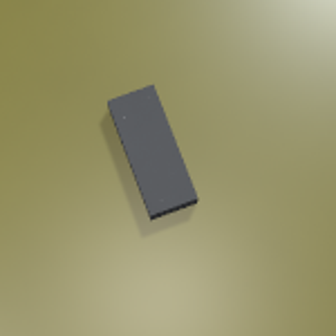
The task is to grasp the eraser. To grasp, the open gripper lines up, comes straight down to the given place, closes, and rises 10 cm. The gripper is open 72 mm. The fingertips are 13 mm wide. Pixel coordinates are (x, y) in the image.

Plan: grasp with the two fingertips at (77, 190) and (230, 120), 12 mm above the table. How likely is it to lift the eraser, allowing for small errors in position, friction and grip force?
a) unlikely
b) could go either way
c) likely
b
